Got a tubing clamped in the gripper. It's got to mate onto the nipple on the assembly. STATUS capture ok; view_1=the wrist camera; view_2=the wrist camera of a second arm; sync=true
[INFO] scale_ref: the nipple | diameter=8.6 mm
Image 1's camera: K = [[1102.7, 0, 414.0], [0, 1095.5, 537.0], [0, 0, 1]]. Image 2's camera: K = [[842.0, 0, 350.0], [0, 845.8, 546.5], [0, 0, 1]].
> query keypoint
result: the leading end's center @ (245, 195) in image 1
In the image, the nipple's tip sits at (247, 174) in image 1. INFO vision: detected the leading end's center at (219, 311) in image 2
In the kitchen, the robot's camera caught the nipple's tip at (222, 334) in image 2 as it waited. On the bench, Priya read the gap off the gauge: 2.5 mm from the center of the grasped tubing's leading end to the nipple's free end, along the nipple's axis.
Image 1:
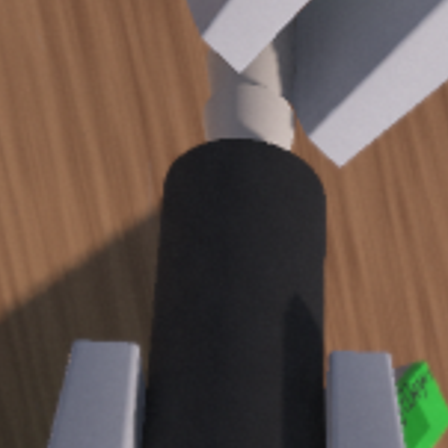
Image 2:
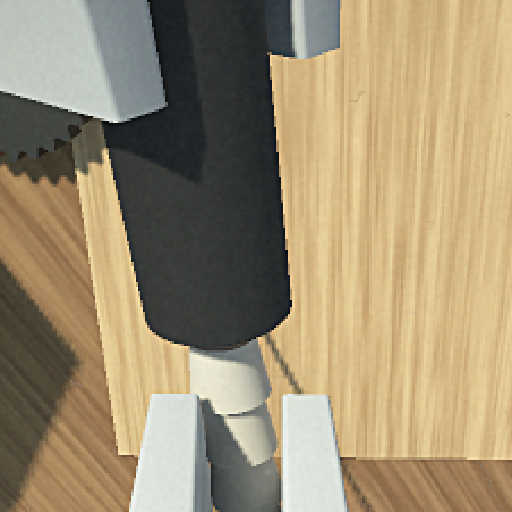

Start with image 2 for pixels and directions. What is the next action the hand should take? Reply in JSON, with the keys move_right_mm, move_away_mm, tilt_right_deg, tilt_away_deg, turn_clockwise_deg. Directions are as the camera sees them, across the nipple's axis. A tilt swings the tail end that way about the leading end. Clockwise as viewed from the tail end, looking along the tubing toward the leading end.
{"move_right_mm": -0.1, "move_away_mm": 0.0, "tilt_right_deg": 0, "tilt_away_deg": 0, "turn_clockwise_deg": 0}
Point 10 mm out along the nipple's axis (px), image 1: (243, 262)
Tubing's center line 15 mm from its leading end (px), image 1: (239, 332)
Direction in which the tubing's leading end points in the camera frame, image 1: [-0.03, -0.90, 0.43]
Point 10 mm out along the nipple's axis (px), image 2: (206, 236)
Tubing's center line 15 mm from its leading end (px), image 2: (194, 150)
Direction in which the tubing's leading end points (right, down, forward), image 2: [0.04, 0.73, 0.68]
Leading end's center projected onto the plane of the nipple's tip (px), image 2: (222, 334)
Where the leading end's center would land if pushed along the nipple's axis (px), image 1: (246, 174)
